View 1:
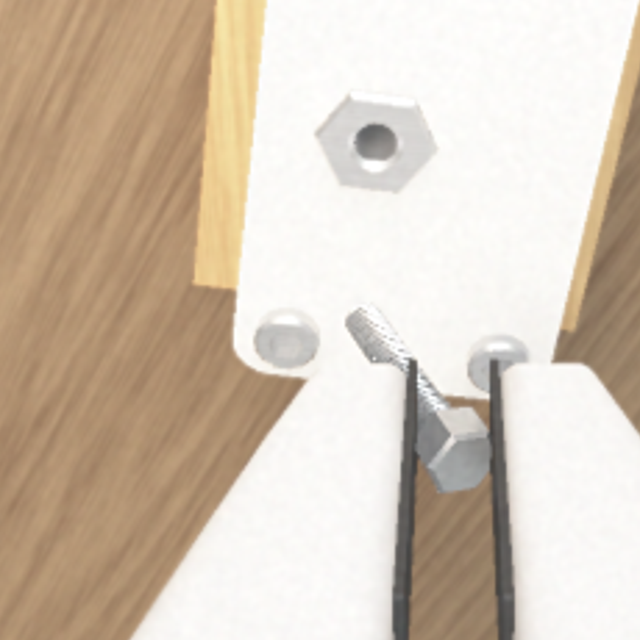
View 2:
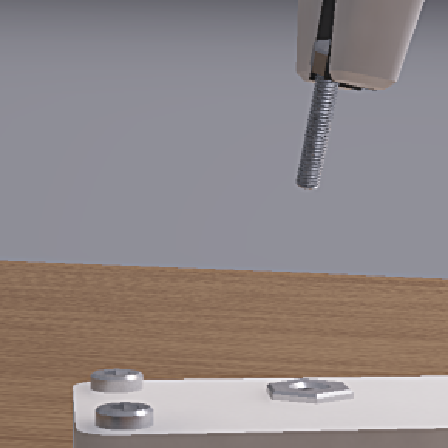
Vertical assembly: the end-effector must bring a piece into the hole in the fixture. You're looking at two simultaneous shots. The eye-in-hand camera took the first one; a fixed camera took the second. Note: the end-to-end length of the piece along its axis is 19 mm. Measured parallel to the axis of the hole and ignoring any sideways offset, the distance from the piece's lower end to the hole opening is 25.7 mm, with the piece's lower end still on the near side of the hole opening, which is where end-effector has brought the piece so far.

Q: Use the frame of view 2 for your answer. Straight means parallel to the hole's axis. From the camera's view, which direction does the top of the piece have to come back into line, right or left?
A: Left
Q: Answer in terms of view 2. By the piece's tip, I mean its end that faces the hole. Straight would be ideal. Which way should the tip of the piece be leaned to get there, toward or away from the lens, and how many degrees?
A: Toward the lens, 23.1°
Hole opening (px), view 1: (375, 146)
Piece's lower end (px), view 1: (362, 317)
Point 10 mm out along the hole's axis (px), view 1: (370, 201)
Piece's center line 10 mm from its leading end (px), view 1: (413, 390)
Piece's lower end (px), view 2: (307, 184)
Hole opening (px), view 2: (309, 386)
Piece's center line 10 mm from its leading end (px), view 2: (321, 112)
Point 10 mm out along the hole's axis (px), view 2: (311, 308)
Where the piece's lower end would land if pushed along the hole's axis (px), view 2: (303, 386)
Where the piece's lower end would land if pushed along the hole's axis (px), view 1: (376, 153)
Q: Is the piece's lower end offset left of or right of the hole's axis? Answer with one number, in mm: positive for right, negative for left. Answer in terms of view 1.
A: 0.2
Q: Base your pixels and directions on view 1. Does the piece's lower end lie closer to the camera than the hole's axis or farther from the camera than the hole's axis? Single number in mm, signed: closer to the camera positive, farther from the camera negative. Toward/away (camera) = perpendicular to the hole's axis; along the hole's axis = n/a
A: -0.8
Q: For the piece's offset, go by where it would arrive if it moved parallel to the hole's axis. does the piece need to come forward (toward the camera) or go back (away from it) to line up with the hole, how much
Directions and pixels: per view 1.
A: forward, 0.8 mm
